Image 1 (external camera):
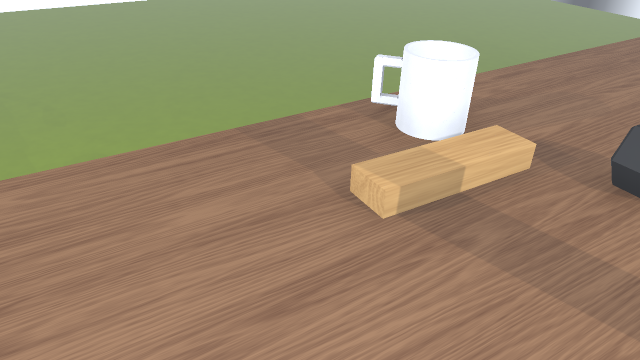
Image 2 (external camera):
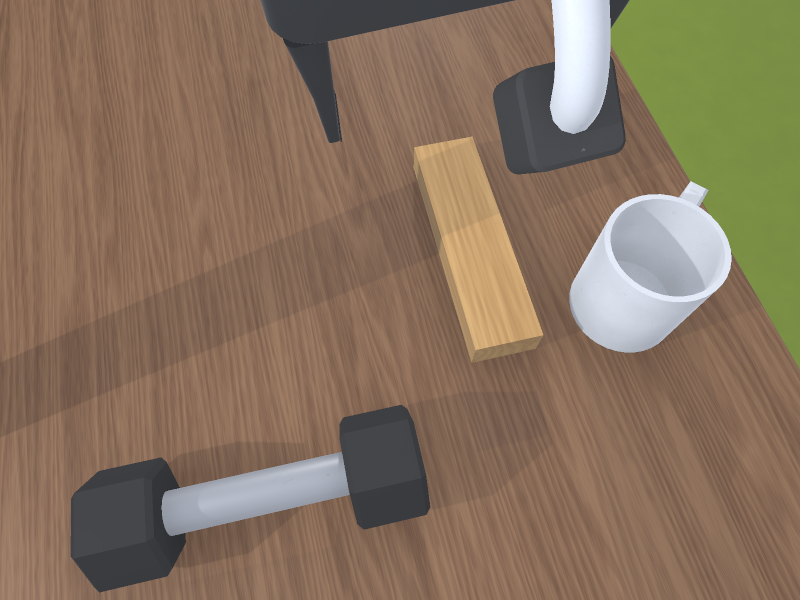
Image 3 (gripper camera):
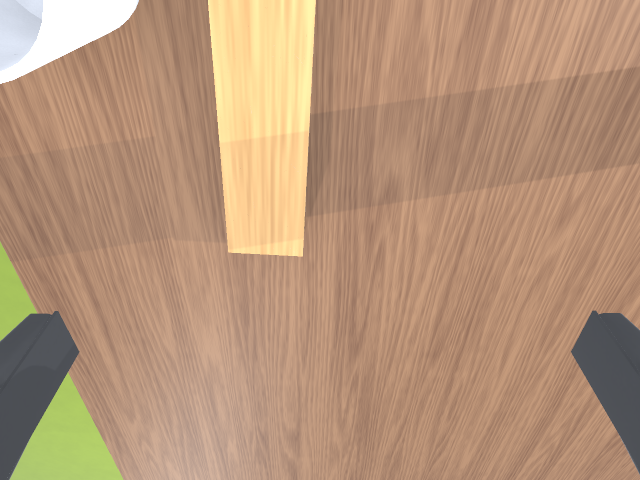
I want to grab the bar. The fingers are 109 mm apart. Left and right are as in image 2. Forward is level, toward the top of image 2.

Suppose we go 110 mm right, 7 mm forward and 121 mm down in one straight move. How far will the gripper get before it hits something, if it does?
About 138 mm
